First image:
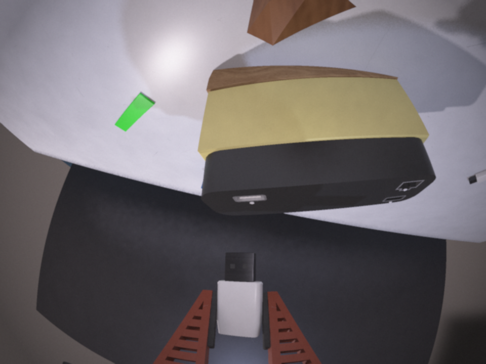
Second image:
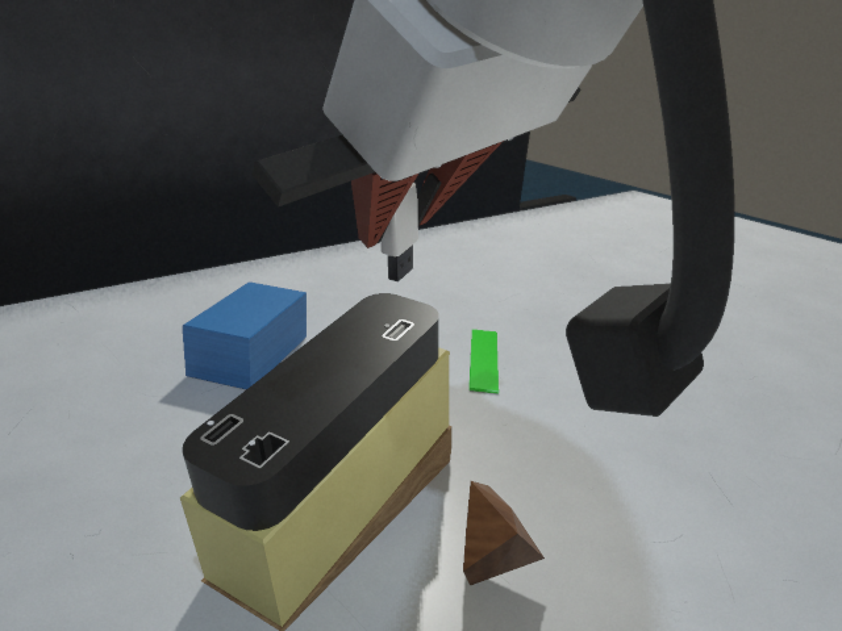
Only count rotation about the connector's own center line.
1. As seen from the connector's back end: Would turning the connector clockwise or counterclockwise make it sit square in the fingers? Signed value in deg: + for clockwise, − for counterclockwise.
+16
